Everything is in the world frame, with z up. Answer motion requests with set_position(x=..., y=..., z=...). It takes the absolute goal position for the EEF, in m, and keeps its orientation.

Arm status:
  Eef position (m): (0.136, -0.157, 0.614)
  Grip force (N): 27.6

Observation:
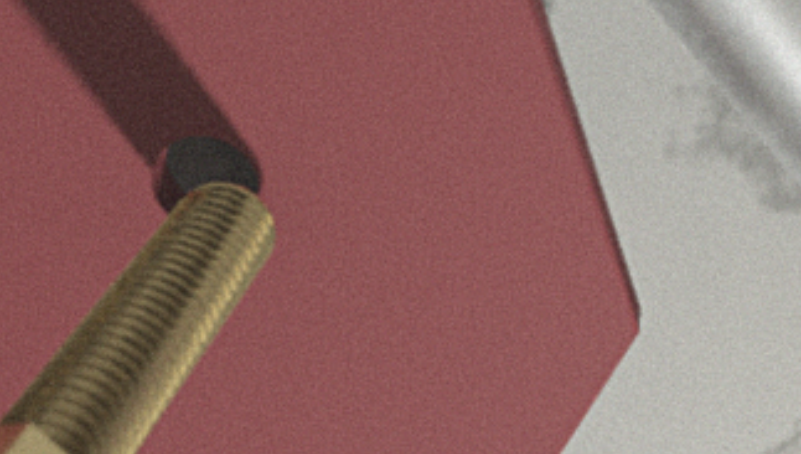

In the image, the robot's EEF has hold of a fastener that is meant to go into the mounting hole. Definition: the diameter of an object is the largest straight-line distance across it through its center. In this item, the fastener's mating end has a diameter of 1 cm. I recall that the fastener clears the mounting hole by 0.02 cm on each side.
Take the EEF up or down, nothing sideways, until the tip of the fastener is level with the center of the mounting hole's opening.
set_position(x=0.136, y=-0.157, z=0.611)
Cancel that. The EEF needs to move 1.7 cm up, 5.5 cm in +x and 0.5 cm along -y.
set_position(x=0.191, y=-0.162, z=0.631)
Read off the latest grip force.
27.6 N
